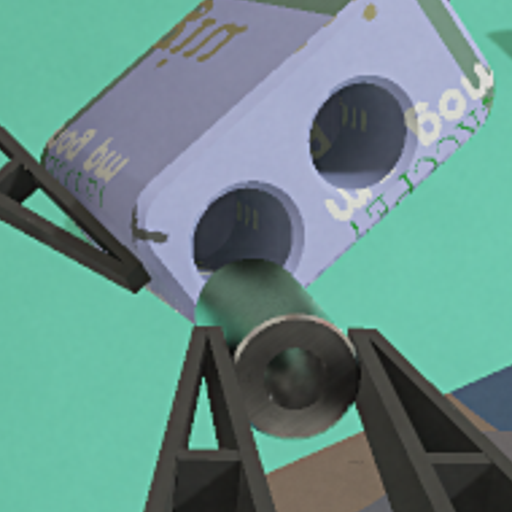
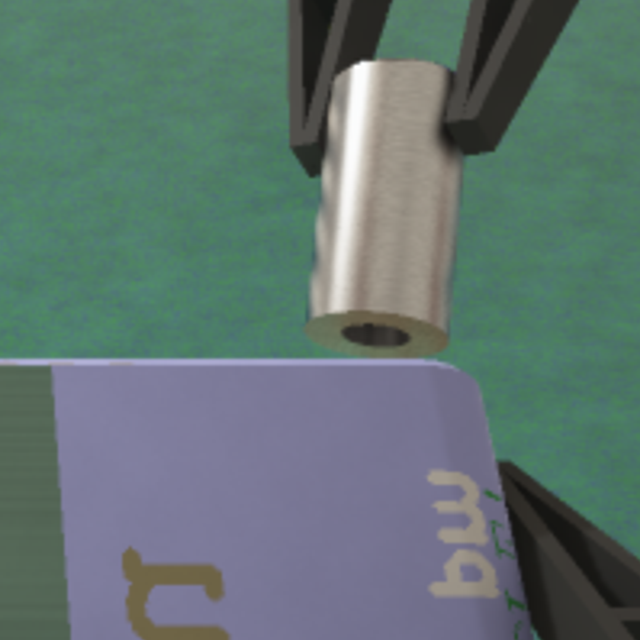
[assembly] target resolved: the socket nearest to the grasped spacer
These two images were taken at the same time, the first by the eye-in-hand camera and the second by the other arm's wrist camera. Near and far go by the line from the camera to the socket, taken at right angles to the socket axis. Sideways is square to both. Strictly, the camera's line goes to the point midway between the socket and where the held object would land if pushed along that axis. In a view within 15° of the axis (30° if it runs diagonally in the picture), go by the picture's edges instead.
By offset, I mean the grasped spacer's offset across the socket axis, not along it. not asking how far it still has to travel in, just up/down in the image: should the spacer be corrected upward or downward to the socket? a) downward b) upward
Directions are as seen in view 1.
b
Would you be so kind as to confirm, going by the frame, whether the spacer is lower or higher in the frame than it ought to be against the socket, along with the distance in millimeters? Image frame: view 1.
Lower, 8.1 mm
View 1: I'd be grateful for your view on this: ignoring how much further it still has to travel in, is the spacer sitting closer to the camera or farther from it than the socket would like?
closer
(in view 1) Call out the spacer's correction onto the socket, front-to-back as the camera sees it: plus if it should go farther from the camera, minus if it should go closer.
+1.0 mm
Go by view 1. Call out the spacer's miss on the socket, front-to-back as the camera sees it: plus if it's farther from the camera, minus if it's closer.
-1.0 mm
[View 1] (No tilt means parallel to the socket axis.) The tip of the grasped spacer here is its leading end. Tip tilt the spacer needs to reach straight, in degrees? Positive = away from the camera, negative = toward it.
-15°
